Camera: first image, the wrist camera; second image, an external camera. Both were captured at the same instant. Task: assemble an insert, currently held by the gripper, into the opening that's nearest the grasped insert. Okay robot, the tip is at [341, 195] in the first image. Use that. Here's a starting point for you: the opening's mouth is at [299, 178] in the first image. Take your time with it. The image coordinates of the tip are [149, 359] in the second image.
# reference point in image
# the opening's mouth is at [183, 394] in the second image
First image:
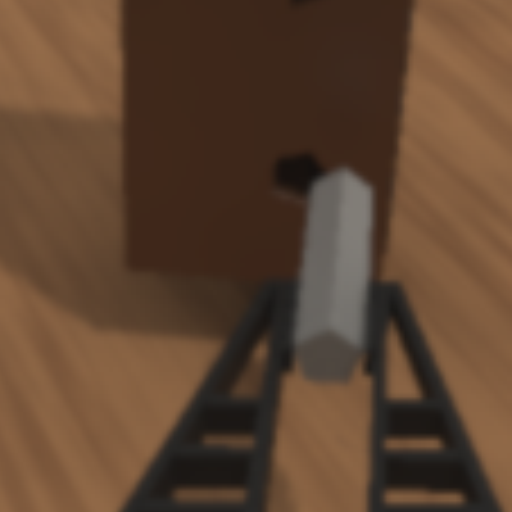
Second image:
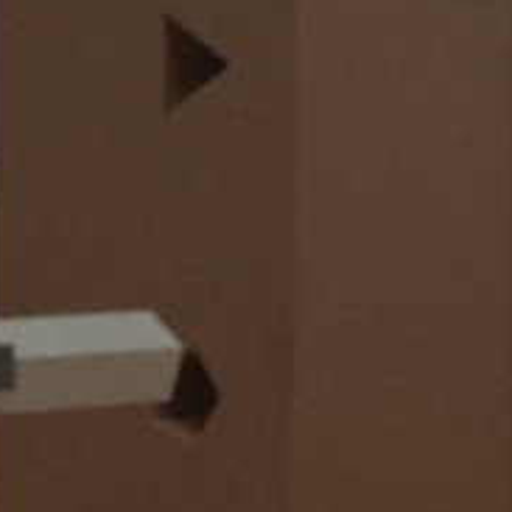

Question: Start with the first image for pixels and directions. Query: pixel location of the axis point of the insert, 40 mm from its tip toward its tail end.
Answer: [328, 352]
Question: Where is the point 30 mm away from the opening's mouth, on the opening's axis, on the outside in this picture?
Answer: [285, 282]
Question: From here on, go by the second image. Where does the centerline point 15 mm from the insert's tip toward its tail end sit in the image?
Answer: [40, 366]
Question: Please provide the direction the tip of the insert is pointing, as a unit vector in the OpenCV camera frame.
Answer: [0.71, -0.02, 0.70]
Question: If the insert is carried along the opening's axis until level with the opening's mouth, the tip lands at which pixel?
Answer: [234, 352]
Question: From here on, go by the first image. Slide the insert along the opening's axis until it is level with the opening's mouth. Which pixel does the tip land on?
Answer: [344, 155]
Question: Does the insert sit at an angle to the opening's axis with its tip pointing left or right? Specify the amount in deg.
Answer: 0 deg
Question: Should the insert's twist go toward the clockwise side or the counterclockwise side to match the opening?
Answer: clockwise
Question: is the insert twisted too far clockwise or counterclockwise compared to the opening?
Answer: counterclockwise
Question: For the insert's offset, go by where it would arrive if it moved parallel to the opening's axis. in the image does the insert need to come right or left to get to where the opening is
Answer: left
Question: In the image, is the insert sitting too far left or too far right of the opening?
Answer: Right
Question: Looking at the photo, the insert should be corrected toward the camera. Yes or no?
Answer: No
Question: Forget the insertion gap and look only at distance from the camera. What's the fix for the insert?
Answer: Move it away from the camera.
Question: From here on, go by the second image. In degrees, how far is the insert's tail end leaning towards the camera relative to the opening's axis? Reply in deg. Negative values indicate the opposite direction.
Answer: 0
